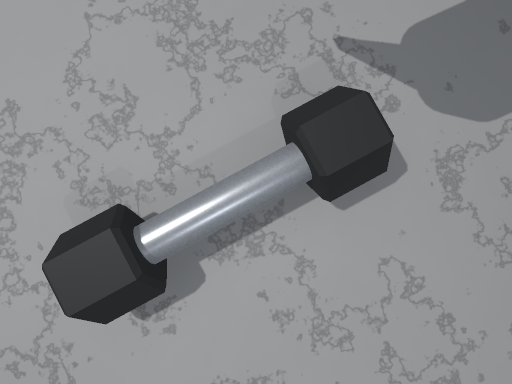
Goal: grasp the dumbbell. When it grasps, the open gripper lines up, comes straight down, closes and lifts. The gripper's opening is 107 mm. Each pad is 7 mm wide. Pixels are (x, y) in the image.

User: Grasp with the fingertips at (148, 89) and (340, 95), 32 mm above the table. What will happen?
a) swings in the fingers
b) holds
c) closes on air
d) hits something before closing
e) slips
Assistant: d
